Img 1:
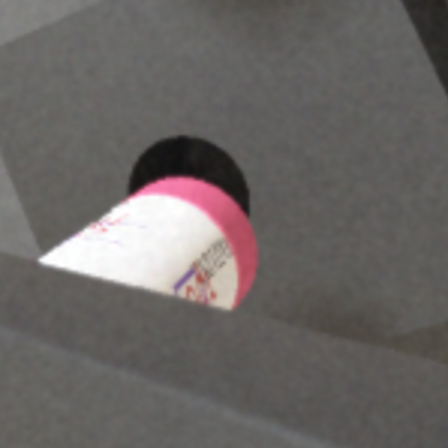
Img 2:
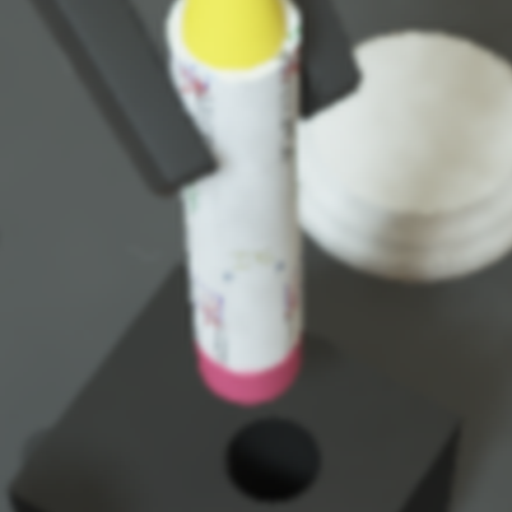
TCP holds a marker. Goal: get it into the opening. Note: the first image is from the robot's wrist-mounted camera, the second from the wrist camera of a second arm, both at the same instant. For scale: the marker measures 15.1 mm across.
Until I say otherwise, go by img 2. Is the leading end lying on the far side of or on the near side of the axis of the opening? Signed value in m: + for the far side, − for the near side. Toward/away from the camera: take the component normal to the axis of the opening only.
0.0052
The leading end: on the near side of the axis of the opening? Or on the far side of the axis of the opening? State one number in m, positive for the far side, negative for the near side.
0.0052
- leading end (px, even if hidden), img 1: (188,246)
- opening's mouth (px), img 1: (187,197)
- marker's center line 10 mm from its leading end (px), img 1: (163,269)
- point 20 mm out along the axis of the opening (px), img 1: (142,233)
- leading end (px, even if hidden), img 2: (249,361)
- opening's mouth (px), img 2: (272,460)
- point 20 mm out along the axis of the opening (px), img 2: (271,400)
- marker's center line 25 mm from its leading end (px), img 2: (245,272)
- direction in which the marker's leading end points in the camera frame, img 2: [0.01, 0.38, 0.92]
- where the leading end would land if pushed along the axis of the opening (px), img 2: (253,432)
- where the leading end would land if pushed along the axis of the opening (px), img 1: (235,202)
